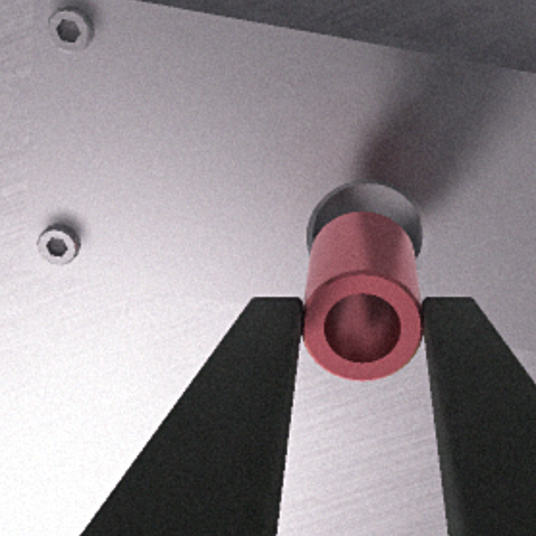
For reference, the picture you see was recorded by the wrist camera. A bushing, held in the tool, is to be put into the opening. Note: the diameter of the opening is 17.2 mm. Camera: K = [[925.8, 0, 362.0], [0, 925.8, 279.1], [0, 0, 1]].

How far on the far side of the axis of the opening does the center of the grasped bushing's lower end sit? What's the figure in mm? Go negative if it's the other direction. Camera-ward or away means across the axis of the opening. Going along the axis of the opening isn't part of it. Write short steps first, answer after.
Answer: Leading end at (362, 261), opening at (367, 238)
Gap along the axis ≈ 9.4 mm
Pushed straight in, it lands at (362, 238)
Its miss has a component of 0.0 px toward the camera
Scale that way ≈ 6.06 px/mm
Offset = 0.0 / 6.06 = 0.0 mm
Answer: 0.0
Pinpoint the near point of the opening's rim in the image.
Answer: (367, 185)
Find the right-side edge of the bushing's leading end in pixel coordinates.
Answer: (415, 261)
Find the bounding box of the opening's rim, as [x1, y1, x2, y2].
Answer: [312, 185, 423, 289]
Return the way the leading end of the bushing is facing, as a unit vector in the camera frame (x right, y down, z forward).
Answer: [0.00, -0.39, 0.92]
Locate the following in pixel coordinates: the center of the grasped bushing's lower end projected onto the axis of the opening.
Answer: (368, 261)
